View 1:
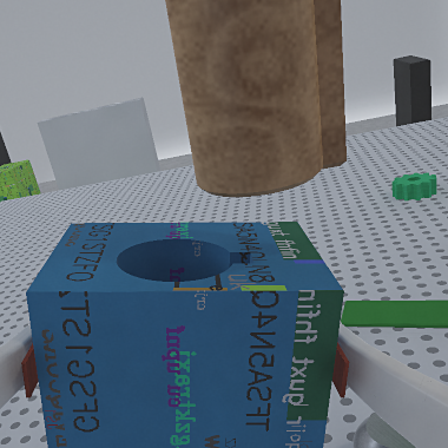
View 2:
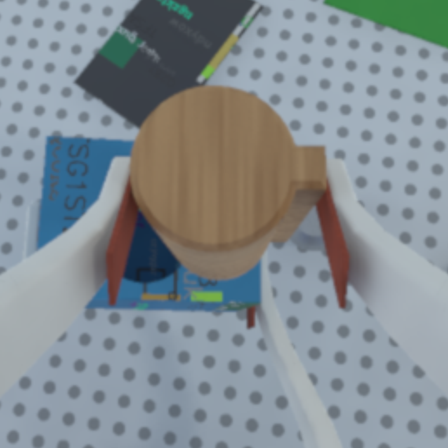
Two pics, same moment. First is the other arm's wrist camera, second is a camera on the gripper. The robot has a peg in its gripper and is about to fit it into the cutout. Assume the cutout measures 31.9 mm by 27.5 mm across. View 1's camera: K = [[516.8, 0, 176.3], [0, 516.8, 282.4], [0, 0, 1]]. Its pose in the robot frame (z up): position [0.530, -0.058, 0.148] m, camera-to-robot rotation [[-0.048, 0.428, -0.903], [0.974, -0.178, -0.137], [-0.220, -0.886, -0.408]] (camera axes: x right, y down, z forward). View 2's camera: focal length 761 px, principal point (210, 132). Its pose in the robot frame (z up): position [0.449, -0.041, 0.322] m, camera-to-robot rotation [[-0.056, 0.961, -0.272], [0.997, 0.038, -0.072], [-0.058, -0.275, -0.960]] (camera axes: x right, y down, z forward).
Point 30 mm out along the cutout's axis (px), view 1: (173, 125)
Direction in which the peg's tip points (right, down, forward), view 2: [0.02, 0.24, 0.97]
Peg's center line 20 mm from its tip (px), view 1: (247, 81)
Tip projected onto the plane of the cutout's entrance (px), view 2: (208, 239)

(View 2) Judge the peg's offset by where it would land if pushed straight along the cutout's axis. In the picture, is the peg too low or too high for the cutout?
It's too low in the picture.

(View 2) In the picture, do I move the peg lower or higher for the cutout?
Move it higher in the picture.

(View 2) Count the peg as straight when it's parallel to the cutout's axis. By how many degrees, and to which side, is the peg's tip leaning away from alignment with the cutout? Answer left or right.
10 degrees, right

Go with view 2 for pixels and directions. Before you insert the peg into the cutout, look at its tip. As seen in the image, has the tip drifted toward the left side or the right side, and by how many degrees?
The right side, 10 degrees
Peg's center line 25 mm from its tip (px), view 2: (218, 216)
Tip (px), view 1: (259, 177)

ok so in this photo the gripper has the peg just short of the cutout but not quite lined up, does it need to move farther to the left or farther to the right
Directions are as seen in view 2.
farther to the left

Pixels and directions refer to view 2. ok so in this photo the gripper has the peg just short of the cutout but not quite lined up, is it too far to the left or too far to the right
too far to the right
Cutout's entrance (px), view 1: (175, 258)
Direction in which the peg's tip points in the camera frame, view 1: [0.18, 0.88, 0.44]

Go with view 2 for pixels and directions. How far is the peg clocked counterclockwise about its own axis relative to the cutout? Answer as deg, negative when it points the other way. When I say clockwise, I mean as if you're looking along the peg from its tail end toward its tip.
0
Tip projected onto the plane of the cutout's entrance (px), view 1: (254, 258)
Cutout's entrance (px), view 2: (144, 234)
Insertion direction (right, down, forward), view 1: [0.01, 0.91, 0.41]
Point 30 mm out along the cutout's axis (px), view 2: (153, 216)
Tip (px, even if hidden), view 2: (219, 228)

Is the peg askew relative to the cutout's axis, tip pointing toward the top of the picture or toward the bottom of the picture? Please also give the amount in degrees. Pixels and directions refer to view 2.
Up, 3°

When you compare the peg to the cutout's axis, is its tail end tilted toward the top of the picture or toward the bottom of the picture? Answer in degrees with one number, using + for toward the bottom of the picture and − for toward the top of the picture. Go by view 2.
3

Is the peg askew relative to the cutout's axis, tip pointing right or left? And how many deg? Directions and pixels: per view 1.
Right, 10°
